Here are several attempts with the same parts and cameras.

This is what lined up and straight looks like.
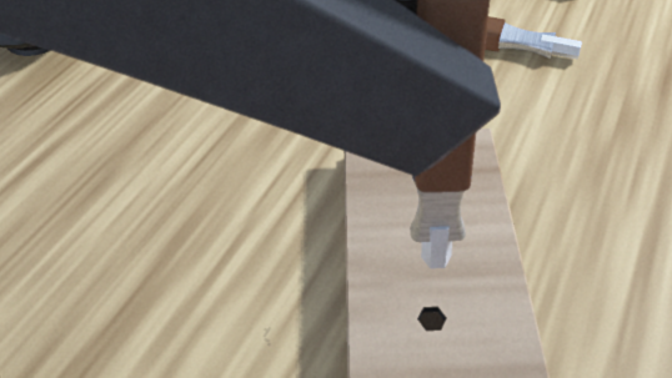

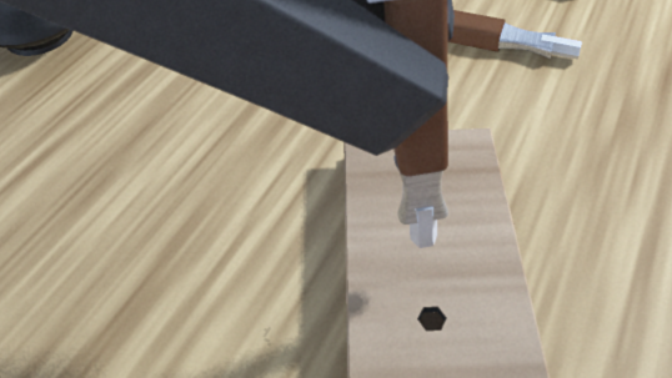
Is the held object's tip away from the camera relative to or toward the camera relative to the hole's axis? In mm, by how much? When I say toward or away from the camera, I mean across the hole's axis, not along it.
7.8 mm away
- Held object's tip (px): [423, 237]
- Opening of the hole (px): [432, 318]
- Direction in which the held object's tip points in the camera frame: [0.08, 0.80, 0.59]
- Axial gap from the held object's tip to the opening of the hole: 10.6 mm

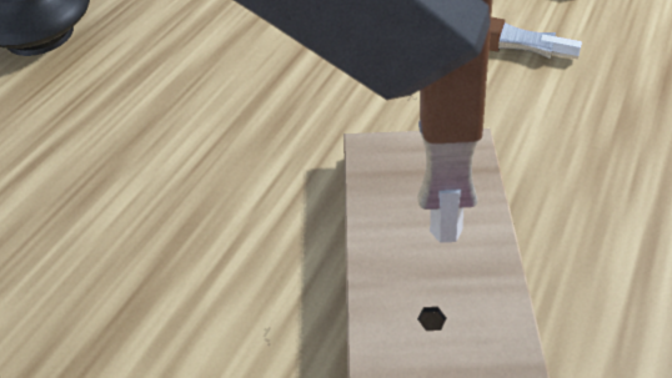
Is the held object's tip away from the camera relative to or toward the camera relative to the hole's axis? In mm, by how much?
2.6 mm toward
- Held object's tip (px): [446, 231]
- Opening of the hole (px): [432, 318]
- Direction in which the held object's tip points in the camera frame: [0.04, 0.85, 0.53]
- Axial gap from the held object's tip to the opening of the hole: 26.9 mm

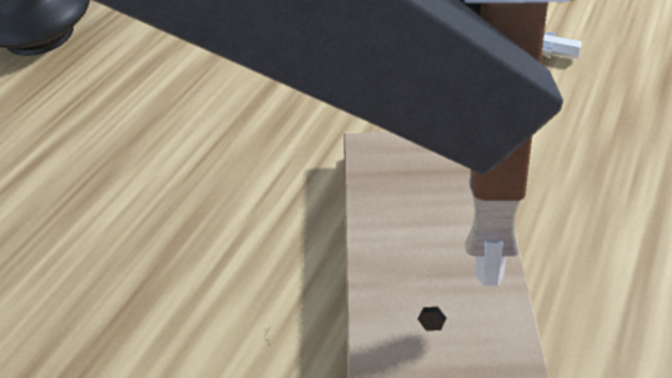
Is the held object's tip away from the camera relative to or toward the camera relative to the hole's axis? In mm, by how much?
2.2 mm away
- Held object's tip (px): [489, 276]
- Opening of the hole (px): [432, 318]
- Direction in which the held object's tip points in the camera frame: [0.03, 0.86, 0.51]
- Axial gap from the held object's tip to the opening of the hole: 11.0 mm
